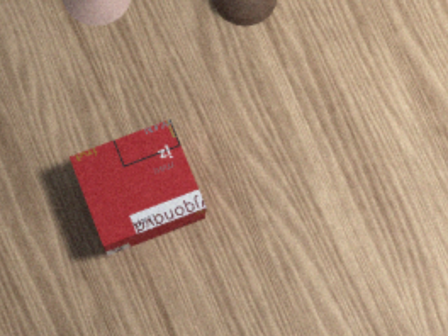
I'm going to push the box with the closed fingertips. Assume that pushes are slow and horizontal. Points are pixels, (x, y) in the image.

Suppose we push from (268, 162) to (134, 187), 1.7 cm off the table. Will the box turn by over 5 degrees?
No
